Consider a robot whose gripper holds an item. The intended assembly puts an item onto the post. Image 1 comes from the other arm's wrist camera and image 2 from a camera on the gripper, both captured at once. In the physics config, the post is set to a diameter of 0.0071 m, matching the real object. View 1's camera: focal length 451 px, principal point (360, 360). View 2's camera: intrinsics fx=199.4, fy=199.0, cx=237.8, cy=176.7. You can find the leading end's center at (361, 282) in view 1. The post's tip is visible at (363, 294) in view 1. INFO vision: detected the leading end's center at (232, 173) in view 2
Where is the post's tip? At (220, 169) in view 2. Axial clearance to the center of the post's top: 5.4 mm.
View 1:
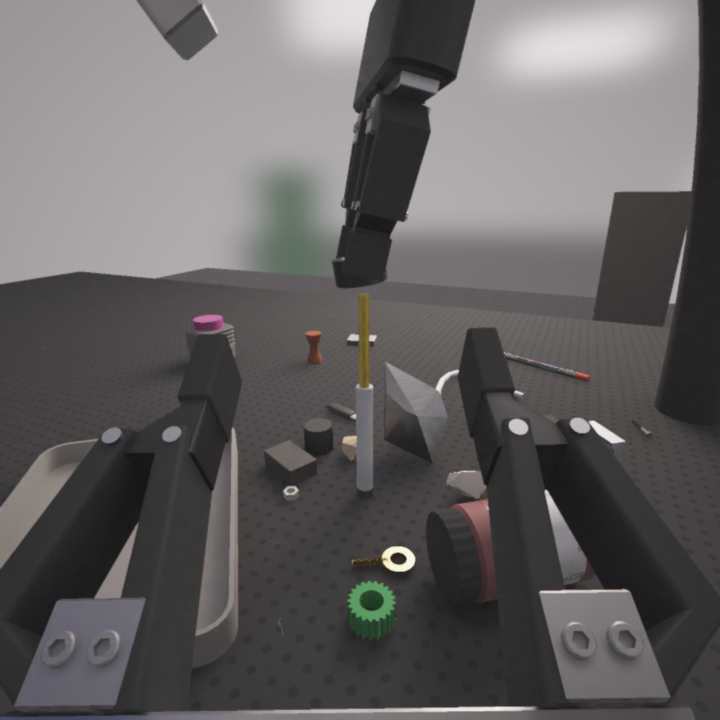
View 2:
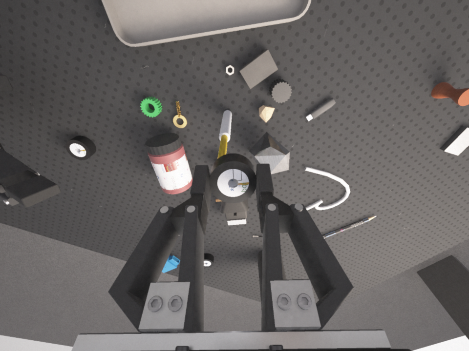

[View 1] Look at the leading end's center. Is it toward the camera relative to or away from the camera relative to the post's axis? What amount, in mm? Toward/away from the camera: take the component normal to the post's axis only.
10.1 mm away

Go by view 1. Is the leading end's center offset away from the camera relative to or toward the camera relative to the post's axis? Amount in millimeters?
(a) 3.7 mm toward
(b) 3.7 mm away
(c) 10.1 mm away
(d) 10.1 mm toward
c

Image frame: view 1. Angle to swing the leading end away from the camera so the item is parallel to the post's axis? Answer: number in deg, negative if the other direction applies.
1

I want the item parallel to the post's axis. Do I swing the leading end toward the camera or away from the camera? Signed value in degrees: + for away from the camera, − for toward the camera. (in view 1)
1
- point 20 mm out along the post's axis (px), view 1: (363, 261)
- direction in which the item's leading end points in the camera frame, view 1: [0.16, 0.93, 0.32]
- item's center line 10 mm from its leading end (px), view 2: (233, 179)
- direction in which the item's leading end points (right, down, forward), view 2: [-0.04, -0.44, 0.90]
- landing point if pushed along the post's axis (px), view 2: (232, 169)
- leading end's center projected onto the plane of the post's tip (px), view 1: (362, 290)
